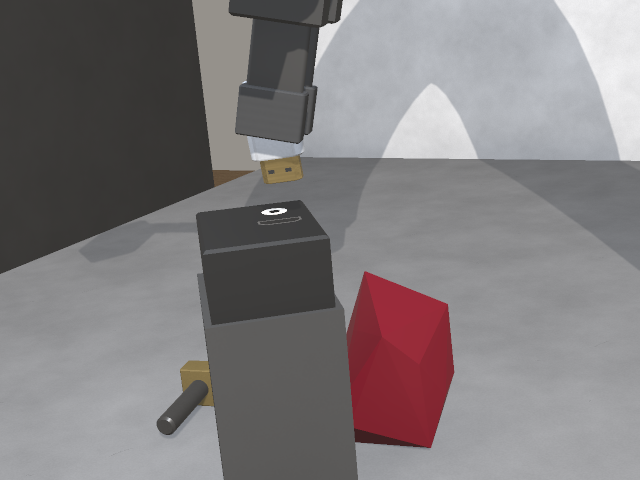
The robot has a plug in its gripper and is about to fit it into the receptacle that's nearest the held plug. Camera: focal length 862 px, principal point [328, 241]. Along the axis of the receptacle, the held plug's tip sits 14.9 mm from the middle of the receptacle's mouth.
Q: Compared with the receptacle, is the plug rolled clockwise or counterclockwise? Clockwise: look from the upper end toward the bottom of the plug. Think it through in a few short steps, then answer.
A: Across its bottom, its midline runs from [264, 183] to [302, 178]
Matched to the receptacle, that would run from [264, 185] to [302, 176]
So it's rolled about 20° clockwise
Final answer: Clockwise
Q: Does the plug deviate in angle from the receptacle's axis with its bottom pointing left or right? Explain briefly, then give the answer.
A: Bottom at [283, 180]
10 mm back along its center line: [278, 153]
If it were straight, that would be at [280, 152]
The difference has a component of 2.7 px left
At about 2.86 px/mm, that's 2.7 / 2.86 = 0.9 mm
Its upper end leans asin(0.9 / 10) = 5° that way, so its bottom points right
Final answer: Right
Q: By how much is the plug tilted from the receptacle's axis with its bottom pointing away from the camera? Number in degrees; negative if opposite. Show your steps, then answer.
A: If it were straight, the plug would be seen about 78° from end-on
It's seen about 77° from end-on
Its upper end leans 78 - 77 = 1° towards the camera, so its bottom points away from the camera
Final answer: 1
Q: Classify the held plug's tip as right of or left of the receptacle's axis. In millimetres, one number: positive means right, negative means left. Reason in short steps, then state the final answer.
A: Bottom at [283, 180], receptacle at [279, 221]
Gap along the axis ≈ 14.9 mm
Pushed straight in, it lands at [287, 221]
Its miss has a component of 7.4 px right
Scale that way ≈ 2.79 px/mm
Offset = 7.4 / 2.79 = 2.7 mm
Final answer: 2.7
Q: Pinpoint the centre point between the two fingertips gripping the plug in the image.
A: [274, 132]
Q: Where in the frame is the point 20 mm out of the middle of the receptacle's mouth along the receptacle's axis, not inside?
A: [274, 166]
